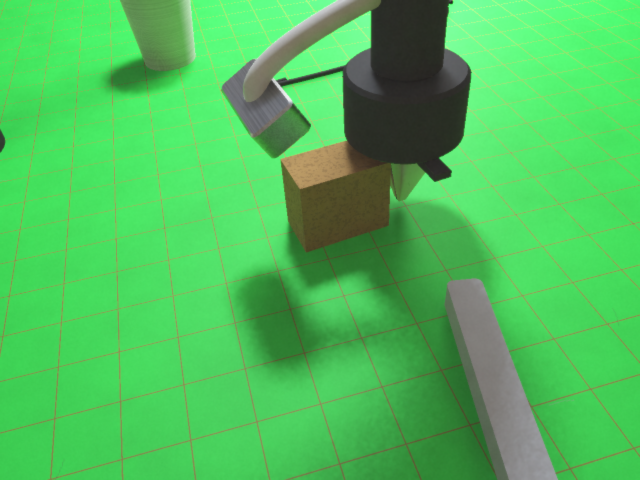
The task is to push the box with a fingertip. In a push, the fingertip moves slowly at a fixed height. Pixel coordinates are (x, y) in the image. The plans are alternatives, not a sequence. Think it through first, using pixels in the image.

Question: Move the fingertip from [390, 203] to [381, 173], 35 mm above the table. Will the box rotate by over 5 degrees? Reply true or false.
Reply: Center of mass: [336, 193]
Looking along the push, its line passes 34 mm right of the center of mass.
Pushing on the right turns it counterclockwise.
Answer: true

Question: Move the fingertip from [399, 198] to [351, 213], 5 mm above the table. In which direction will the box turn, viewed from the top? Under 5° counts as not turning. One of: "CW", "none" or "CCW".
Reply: Center of mass: [336, 193]
Looking along the push, its line passes 1 mm right of the center of mass.
That leaves almost no lever to turn it.
Answer: none

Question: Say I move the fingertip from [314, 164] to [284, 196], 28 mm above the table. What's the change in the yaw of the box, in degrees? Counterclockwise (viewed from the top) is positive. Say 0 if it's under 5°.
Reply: Center of mass: [336, 193]
Looking along the push, its line passes 32 mm right of the center of mass.
Pushing on the right turns it counterclockwise.
Answer: 26

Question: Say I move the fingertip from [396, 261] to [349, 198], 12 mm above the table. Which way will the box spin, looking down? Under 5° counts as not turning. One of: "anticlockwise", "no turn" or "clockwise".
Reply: Center of mass: [336, 193]
Looking along the push, its line passes 14 mm right of the center of mass.
Pushing on the right turns it counterclockwise.
Answer: anticlockwise

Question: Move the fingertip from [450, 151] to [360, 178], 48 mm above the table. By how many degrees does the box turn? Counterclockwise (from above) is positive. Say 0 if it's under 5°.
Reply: Center of mass: [336, 193]
Looking along the push, its line passes 15 mm left of the center of mass.
Pushing on the left turns it clockwise.
Answer: -11
